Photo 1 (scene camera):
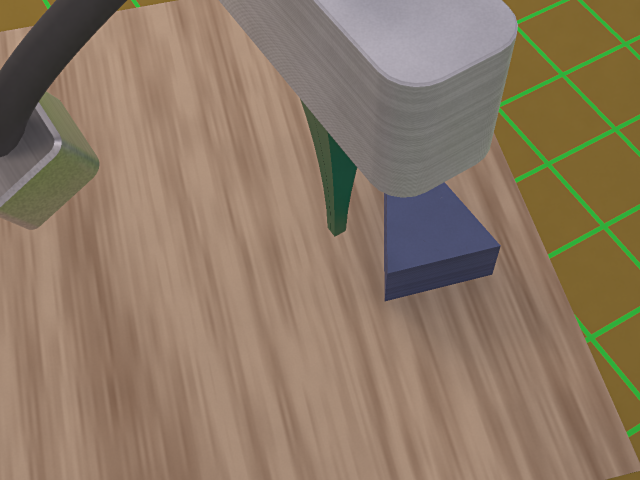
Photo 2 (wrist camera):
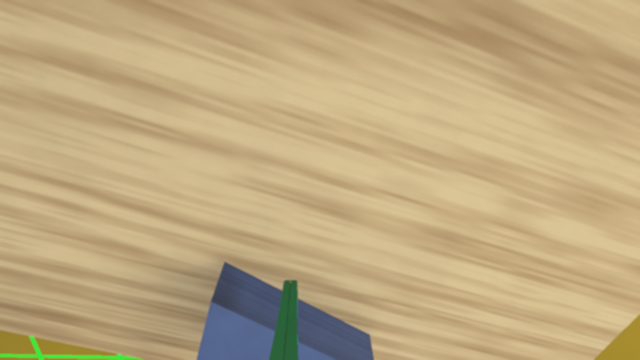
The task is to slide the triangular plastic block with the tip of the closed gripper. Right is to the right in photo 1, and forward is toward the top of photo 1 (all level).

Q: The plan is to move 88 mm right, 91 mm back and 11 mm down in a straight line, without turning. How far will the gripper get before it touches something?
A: About 27 mm
